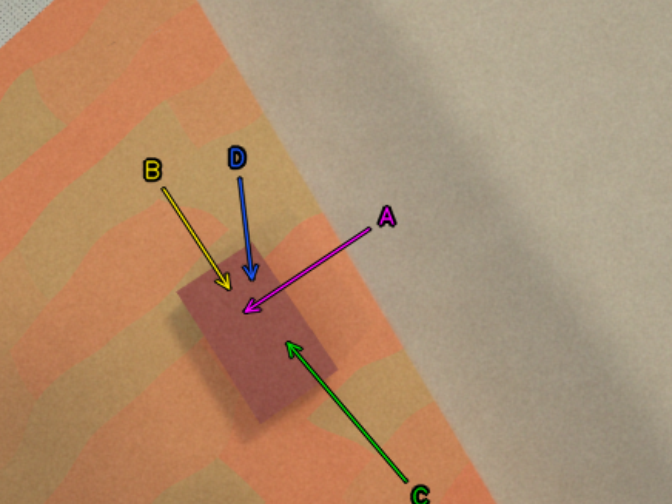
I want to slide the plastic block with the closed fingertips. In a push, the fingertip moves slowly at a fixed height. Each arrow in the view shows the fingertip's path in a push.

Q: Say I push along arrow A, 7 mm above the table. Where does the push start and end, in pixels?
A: From (369, 229) to (245, 311)

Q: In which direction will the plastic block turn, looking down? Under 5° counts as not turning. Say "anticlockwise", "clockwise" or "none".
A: anticlockwise
